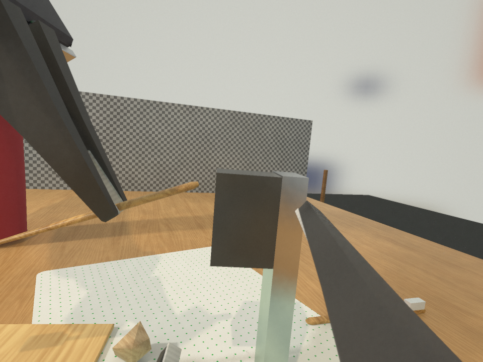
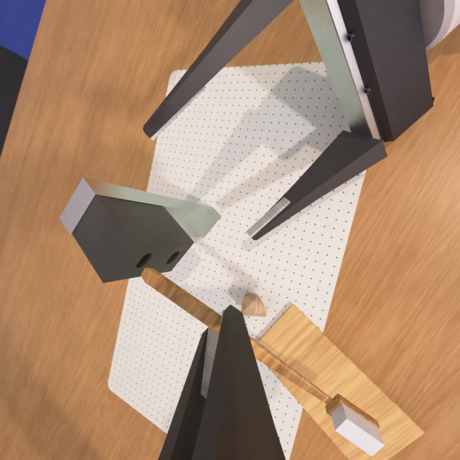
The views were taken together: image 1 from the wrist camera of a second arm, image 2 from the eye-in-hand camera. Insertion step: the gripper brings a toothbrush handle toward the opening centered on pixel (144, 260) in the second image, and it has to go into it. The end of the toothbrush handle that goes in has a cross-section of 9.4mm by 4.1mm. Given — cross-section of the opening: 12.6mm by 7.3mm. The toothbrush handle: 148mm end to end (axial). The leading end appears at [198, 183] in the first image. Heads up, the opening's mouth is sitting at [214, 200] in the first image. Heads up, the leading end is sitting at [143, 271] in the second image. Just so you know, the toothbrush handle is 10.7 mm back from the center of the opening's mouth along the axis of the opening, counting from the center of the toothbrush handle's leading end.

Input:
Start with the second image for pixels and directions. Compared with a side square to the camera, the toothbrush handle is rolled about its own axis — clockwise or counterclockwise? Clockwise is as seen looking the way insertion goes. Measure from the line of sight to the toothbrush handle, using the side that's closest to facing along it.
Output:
counterclockwise
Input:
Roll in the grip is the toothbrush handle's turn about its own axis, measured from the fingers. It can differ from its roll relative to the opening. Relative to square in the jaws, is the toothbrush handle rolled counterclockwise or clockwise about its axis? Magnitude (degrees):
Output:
1 degree clockwise
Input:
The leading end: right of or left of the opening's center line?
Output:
left
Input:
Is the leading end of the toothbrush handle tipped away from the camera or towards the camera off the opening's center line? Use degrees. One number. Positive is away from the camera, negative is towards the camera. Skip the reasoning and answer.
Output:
-12
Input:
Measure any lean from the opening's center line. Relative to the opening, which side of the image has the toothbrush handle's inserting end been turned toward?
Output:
Left
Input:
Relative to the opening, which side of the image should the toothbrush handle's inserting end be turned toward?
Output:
Right
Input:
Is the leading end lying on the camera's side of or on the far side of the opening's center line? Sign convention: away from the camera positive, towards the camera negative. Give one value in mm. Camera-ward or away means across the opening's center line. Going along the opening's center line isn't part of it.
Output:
-11
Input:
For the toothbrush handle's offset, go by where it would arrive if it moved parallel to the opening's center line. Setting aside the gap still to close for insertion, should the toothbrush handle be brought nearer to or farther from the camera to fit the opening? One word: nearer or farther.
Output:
farther
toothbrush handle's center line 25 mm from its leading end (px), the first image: [159, 195]
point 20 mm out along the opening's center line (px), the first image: [183, 198]
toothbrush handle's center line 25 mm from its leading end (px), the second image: [180, 297]
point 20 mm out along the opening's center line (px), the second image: [162, 285]
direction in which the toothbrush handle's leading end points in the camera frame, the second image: [-0.83, -0.56, 0.05]
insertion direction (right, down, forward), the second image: [-0.65, -0.68, 0.35]
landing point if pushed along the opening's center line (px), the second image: [133, 257]
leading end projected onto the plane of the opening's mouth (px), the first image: [215, 184]
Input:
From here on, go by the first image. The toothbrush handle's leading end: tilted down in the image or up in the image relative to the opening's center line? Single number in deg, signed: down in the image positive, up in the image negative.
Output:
-21
